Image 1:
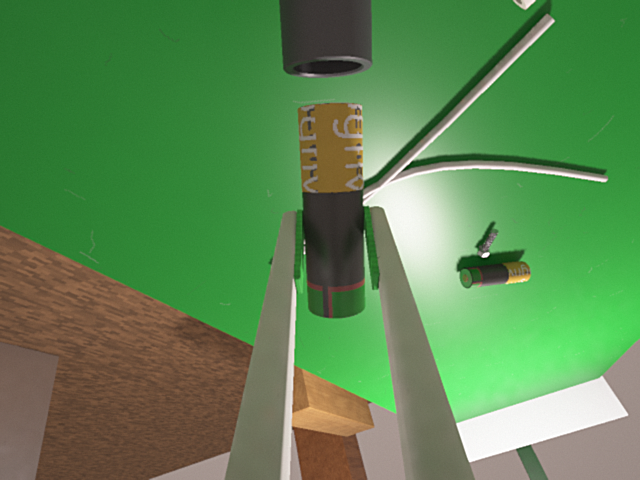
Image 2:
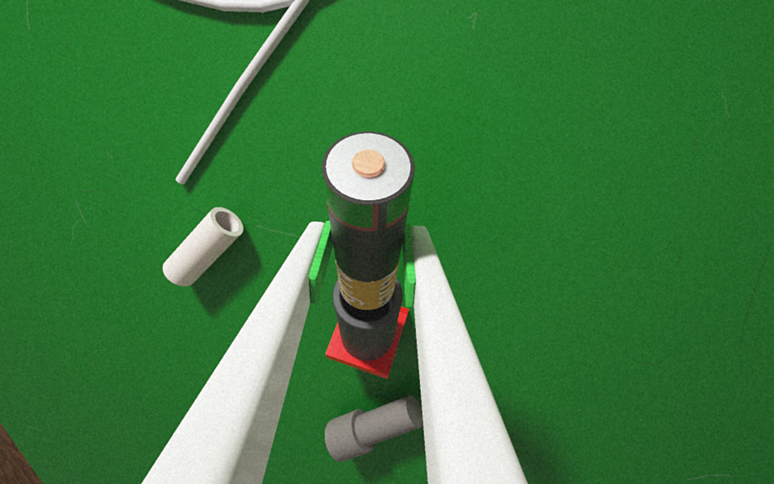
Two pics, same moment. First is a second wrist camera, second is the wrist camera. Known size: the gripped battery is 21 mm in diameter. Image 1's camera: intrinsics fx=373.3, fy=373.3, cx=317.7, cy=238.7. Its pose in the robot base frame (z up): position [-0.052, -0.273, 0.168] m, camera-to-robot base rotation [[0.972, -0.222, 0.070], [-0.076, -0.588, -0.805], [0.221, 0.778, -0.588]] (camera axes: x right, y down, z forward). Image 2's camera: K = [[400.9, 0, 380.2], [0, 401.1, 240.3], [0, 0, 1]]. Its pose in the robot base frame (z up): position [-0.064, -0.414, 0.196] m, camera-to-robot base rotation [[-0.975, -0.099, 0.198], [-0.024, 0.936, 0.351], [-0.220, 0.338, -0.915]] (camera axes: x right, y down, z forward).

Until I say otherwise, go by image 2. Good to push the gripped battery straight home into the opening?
Yes. It's lined up and straight, so guide it straight in.
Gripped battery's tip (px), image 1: [329, 106]
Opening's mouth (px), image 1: [327, 69]
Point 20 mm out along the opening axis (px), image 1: [329, 134]
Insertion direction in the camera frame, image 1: [-0.04, -0.97, -0.22]
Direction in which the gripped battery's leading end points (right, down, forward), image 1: [-0.04, -0.97, -0.22]
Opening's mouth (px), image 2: [367, 294]
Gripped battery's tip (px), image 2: [367, 283]
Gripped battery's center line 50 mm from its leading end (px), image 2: [368, 212]
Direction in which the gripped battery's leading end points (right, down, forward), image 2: [-0.03, 0.47, 0.88]
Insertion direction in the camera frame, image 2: [-0.03, 0.47, 0.88]
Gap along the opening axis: 11.4 mm
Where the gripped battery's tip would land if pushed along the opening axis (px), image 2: [367, 294]
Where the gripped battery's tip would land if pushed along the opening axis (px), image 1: [328, 69]
